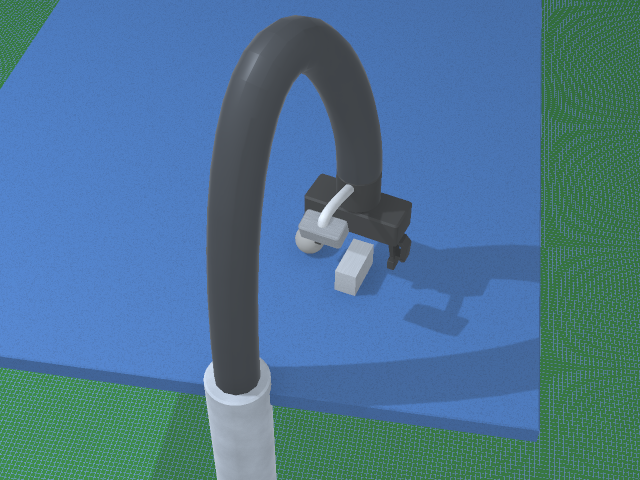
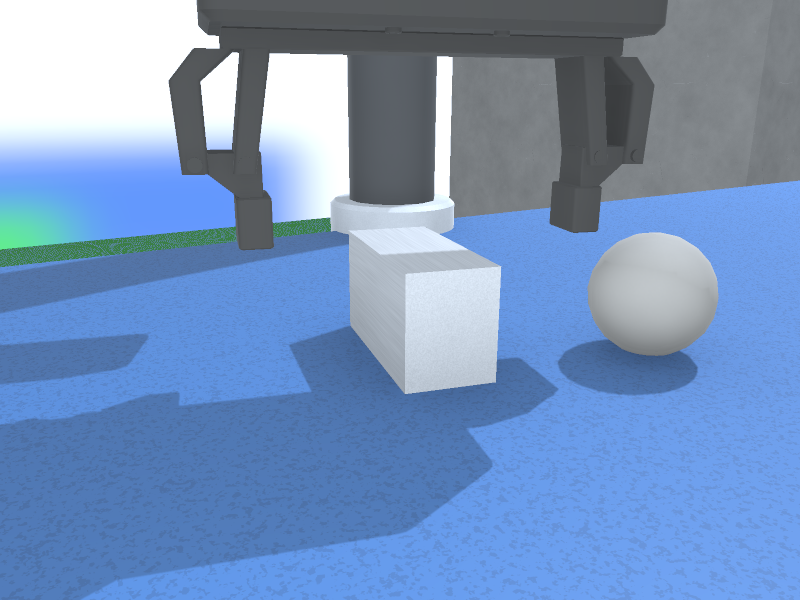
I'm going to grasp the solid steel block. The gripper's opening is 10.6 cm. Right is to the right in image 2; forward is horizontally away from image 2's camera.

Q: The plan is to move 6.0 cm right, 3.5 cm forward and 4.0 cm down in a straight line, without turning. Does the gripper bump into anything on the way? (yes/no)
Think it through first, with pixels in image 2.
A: Path of the gripper's tip: (423, 235) to (562, 313)
Height above the table: 4.5 cm to 0.6 cm
After 1.2 cm, a finger hits the ball at (616, 243).
Answer: yes
